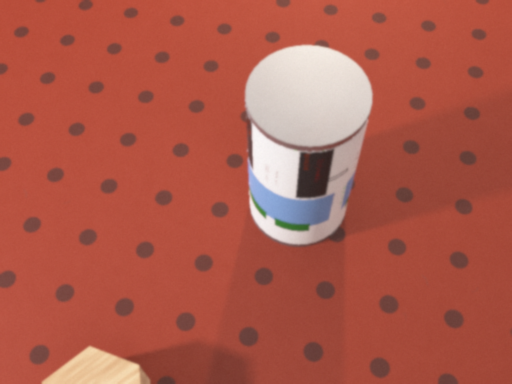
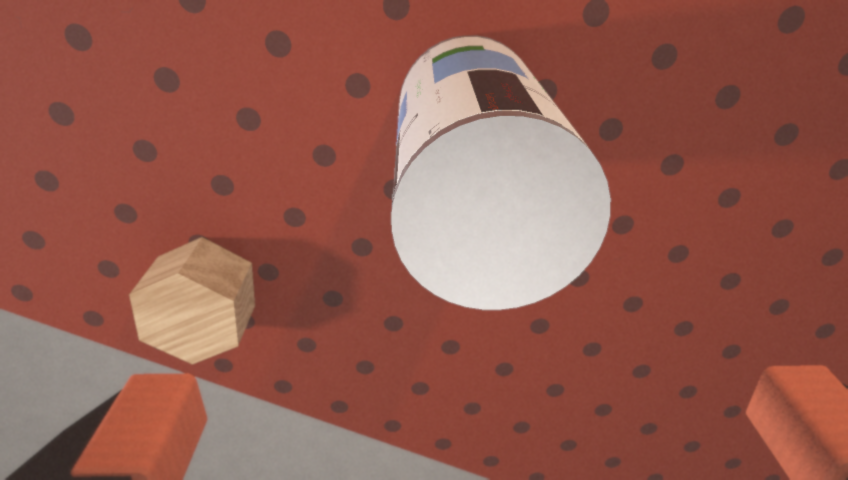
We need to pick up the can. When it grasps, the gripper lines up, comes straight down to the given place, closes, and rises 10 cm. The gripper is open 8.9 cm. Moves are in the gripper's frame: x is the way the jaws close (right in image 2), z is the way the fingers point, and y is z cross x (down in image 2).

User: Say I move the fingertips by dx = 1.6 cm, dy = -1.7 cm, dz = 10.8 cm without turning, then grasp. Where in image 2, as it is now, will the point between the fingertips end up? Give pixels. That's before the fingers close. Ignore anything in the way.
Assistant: (498, 100)

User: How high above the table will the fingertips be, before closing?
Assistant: 9.5 cm

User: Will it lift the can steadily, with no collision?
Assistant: No.
